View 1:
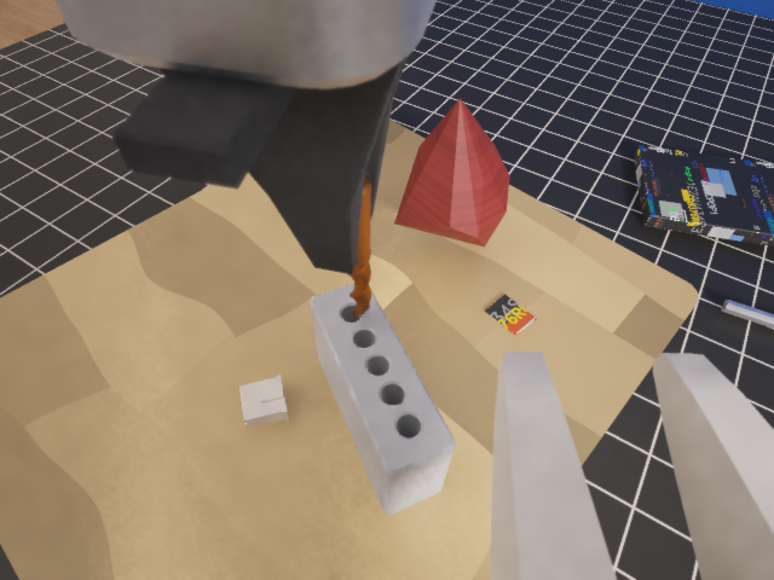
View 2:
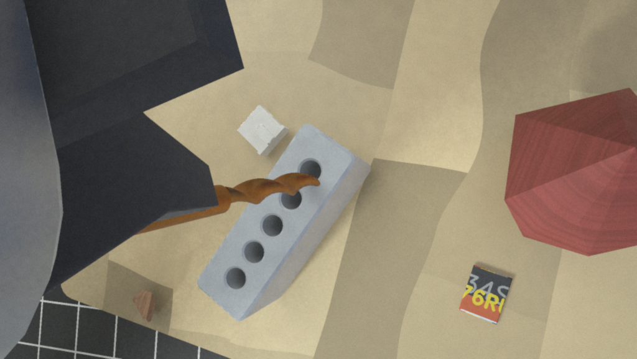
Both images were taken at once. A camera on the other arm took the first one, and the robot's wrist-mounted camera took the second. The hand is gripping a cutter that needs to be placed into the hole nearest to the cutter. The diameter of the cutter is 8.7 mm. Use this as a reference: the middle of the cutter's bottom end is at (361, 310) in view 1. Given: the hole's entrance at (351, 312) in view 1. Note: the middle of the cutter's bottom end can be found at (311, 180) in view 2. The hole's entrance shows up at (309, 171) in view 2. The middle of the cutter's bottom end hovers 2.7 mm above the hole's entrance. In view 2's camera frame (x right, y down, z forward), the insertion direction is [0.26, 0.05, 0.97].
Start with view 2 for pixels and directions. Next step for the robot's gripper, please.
Swing the cutter's tail end 12° up in the image and 13° closer to the camera, pivoting on its leading end. Move the cutter 3.4 mm up in the image and 2.4 mm farther from the camera. Then slide it straight in.
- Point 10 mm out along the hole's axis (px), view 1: (350, 298)
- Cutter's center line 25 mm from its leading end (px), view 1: (359, 287)
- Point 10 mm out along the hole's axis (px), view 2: (302, 169)
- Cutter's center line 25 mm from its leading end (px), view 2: (275, 187)
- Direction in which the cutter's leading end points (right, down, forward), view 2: [0.50, -0.10, 0.86]
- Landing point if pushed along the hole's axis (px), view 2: (313, 180)
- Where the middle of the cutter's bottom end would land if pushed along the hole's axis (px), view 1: (361, 313)
